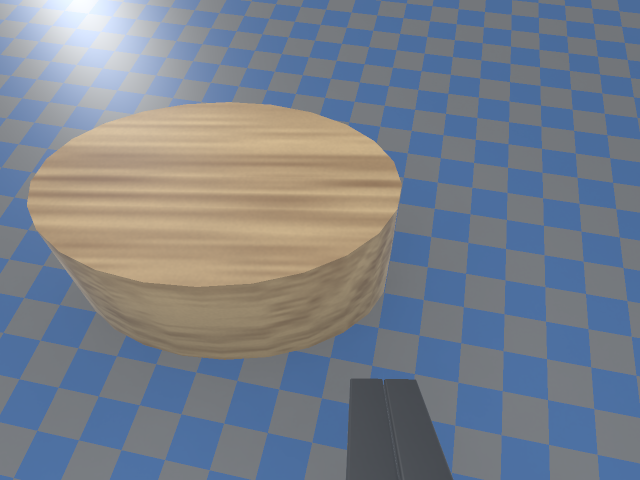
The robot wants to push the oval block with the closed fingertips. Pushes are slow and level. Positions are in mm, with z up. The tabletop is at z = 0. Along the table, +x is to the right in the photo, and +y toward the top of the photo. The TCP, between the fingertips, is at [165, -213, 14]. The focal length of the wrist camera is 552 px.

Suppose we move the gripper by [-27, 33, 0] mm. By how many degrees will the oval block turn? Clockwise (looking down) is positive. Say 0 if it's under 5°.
0

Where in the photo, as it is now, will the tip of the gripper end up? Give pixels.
[255, 271]
